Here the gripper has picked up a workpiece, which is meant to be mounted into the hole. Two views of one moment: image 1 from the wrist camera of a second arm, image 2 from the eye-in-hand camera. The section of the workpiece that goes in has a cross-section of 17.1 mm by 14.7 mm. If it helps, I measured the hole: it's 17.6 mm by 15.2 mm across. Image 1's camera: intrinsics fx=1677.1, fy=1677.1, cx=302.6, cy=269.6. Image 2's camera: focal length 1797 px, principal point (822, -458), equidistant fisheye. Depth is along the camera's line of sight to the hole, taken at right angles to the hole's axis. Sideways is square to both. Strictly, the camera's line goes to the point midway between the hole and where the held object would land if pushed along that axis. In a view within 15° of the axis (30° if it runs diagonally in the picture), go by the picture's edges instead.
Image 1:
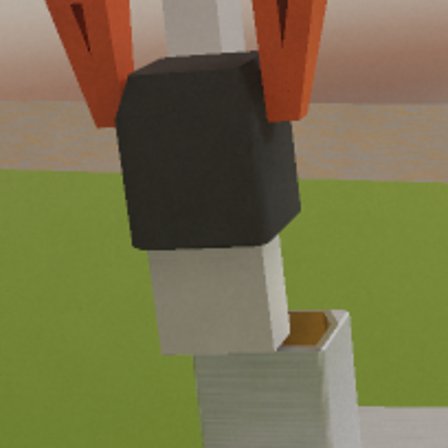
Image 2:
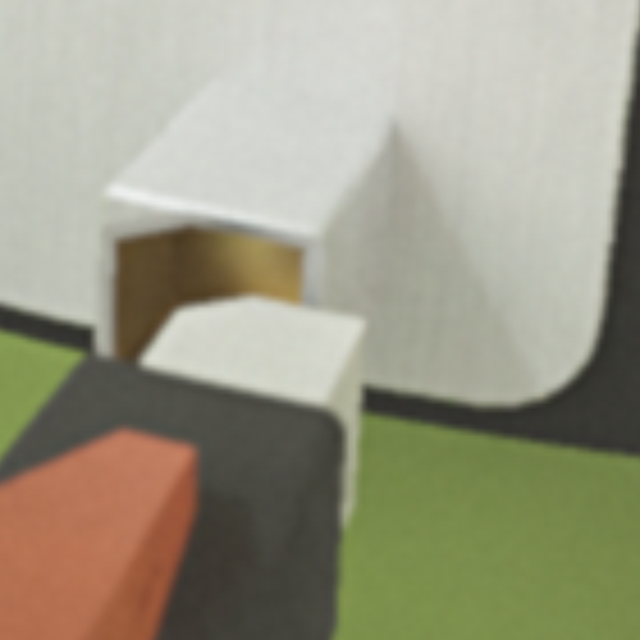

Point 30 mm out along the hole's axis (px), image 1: (251, 133)
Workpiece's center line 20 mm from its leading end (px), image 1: (215, 207)
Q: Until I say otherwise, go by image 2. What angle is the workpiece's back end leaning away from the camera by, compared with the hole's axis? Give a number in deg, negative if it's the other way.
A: 2
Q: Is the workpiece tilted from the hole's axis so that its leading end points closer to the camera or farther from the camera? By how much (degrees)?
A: 2° closer
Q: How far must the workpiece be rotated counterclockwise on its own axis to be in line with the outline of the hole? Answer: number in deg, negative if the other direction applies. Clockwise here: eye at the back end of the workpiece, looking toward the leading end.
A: 0
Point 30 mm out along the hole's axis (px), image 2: (73, 520)
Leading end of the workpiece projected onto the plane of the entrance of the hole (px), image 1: (232, 340)
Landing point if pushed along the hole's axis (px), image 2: (268, 393)
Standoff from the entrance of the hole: 0.4 mm
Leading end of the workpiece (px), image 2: (267, 395)
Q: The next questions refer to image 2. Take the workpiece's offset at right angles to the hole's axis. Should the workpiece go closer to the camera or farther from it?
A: Closer
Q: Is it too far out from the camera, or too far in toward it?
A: Too far out from the camera, 1.9 mm.
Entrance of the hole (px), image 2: (204, 329)
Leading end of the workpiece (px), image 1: (232, 338)
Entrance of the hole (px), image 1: (271, 328)
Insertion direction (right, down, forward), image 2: [-0.04, -0.01, 1.00]
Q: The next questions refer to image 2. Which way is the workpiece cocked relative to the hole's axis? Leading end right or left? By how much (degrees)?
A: 0°
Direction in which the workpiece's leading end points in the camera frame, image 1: [0.11, 0.96, 0.27]
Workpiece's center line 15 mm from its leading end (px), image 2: (212, 491)
